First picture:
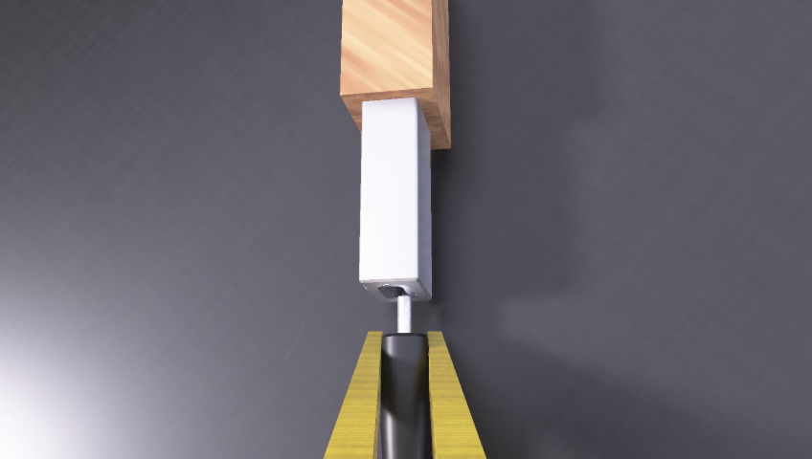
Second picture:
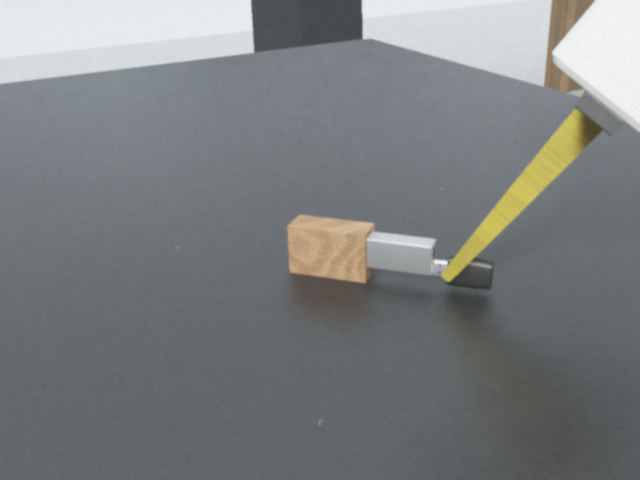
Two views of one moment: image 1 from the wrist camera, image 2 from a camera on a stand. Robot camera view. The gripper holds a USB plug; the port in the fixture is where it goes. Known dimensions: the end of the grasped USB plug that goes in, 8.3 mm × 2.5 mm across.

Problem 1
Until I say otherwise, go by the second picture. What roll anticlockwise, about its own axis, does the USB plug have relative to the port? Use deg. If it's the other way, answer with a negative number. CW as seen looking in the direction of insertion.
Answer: -10
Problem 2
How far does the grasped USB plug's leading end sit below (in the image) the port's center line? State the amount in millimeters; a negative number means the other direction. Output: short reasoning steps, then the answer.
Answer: Tip at (433, 267), port at (433, 257)
Gap along the axis ≈ 0.1 mm
Pushed straight in, it lands at (433, 267)
Its miss has a component of 10.0 px toward the bottom of the picture
Scale that way ≈ 2.07 px/mm
Offset = 10.0 / 2.07 = 4.8 mm
Answer: 4.8
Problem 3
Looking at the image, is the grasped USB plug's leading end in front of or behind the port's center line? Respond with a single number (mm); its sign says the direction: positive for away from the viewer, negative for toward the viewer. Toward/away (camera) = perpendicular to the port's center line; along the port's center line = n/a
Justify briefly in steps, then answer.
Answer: The second picture: tip at (433, 267), port at (433, 257)
The first picture: tip at (404, 300), port at (397, 292)
Let g be the gap along the axis, d the offset away from the second picture's camera, and s the offset downward in the second picture
s ≈ 4.8 mm
In the second picture it looks 0.7 mm out along the axis: 0.98 g + 0.19 d = 0.7
In the first picture it looks 1.3 mm across the axis (right is positive): 0.96 d - 0.27 s = 1.3
Solving: g = 0.2 mm, d = 2.7 mm
Answer: 2.7
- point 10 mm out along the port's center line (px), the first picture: (396, 351)
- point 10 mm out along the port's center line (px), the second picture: (454, 260)
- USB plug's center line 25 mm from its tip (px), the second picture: (485, 274)
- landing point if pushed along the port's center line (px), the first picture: (404, 299)
